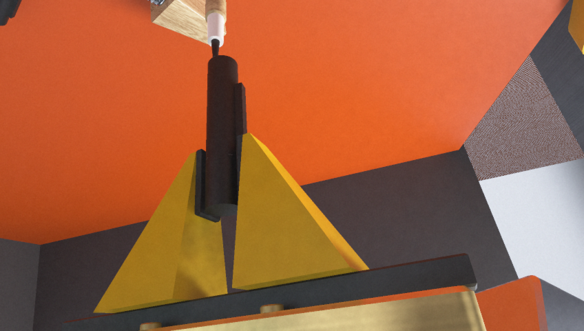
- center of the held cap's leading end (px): [222, 65]
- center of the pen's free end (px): [215, 57]
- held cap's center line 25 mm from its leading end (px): [223, 124]
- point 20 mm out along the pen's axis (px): [215, 102]
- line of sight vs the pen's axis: 46°
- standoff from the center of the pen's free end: 5.0 mm
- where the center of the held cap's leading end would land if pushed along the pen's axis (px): [222, 54]
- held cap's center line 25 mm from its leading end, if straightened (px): [223, 124]
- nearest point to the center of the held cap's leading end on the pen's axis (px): [215, 68]
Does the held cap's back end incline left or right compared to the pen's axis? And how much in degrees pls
0°
